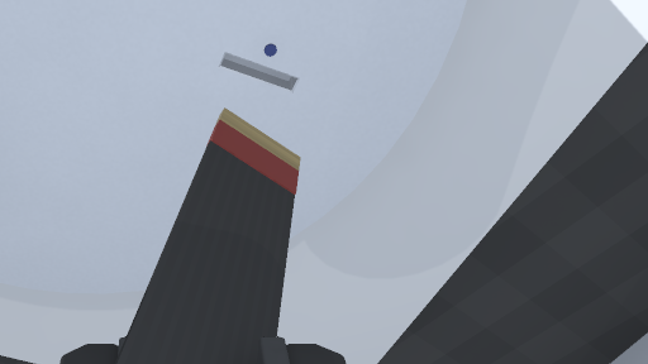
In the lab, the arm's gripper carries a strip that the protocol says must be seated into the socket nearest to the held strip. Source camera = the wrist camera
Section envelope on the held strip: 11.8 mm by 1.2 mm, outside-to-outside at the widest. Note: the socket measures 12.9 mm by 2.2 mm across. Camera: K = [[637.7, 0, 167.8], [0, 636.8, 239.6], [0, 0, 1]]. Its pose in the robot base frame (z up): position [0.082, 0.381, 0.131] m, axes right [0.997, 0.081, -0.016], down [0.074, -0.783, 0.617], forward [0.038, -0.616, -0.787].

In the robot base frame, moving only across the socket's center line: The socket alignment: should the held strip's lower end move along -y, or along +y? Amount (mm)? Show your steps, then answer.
Move right ≈ 1.8 mm, along [0.93, 0.36, 0.00]
Move to the far side ≈ 3.5 mm, along [0.36, -0.93, 0.00]
y: 1.8 × 0.36 + 3.5 × -0.93 = -2.6 mm
Final answer: -y, 2.6 mm
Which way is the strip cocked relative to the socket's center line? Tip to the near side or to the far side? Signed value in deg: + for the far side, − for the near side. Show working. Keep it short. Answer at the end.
Tip at (260, 136)
30 mm back along its center line: (225, 267)
If it were straight, that would be at (292, 294)
The difference has a component of 34.4 px to the near side
At about 8.16 px/mm, that's 34.4 / 8.16 = 4.2 mm
Its tail end leans asin(4.2 / 30) = 8° that way, so its tip points to the far side
Final answer: 8
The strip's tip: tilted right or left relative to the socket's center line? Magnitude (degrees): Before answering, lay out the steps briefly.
Tip at (260, 136)
30 mm back along its center line: (225, 267)
If it were straight, that would be at (292, 294)
The difference has a component of 57.8 px left
At about 11.01 px/mm, that's 57.8 / 11.01 = 5.2 mm
Its tail end leans asin(5.2 / 30) = 10° that way, so its tip points right
Final answer: right, 10°
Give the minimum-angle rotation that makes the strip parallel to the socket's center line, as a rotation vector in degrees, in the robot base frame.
[4, 12, 0]
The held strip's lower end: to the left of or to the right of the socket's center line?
left
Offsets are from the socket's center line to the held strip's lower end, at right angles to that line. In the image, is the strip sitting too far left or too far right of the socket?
Left
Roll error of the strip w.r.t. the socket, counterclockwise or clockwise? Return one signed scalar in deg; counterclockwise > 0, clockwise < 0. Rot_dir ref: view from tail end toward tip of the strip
-10
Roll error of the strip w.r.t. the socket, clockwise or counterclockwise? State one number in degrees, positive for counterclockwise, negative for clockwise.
-10
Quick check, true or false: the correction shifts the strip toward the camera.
False
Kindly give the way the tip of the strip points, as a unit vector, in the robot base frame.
[0.21, -0.07, -0.97]
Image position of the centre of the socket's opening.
(259, 73)
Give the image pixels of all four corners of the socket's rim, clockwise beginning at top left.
(225, 54), (297, 79), (291, 91), (220, 66)
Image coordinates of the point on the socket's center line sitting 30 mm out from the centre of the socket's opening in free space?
(282, 169)
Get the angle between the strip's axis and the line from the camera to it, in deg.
24°
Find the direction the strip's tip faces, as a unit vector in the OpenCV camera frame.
[0.22, -0.53, 0.82]
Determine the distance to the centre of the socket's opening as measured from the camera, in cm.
11.0 cm
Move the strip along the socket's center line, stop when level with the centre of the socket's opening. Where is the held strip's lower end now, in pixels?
(244, 55)
